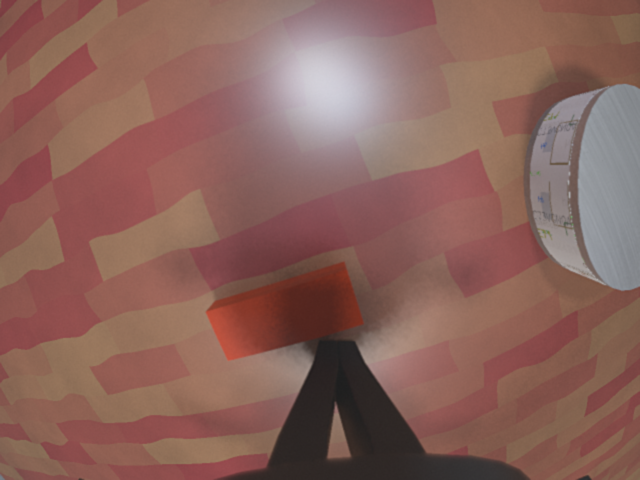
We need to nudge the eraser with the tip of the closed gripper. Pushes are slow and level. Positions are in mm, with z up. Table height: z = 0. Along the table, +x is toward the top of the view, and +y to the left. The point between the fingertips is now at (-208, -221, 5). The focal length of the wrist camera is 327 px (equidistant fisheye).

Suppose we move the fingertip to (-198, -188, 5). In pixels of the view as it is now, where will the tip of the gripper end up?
(255, 341)

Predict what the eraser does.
It slides, and turns clockwise by about 20° (seen from above).

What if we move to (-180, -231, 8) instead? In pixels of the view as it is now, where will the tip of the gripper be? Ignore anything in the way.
(364, 301)

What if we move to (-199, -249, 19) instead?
(412, 359)

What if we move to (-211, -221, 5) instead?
(335, 368)
